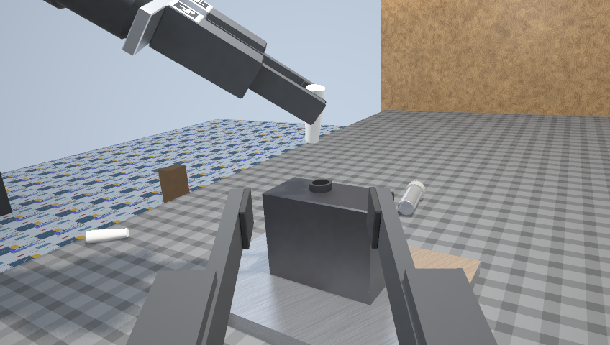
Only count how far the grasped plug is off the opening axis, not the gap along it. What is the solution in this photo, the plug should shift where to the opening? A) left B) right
B
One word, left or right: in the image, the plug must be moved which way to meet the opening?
right
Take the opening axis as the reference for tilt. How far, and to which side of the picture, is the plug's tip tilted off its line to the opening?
6.5° to the left
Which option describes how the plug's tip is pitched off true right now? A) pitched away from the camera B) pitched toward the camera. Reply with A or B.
A
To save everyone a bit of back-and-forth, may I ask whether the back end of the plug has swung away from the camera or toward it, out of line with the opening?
Toward
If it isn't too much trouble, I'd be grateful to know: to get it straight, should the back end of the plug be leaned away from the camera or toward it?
Away
